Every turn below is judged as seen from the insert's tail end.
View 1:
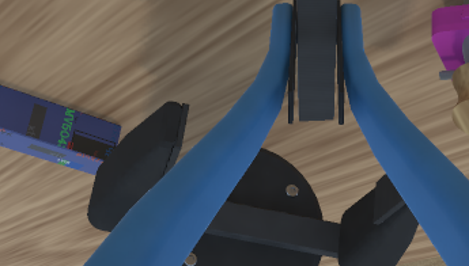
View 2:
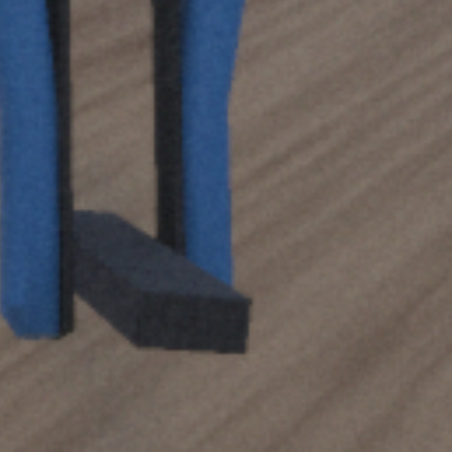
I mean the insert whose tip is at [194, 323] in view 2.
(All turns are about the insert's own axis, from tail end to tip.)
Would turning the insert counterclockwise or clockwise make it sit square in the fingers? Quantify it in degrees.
4 degrees clockwise
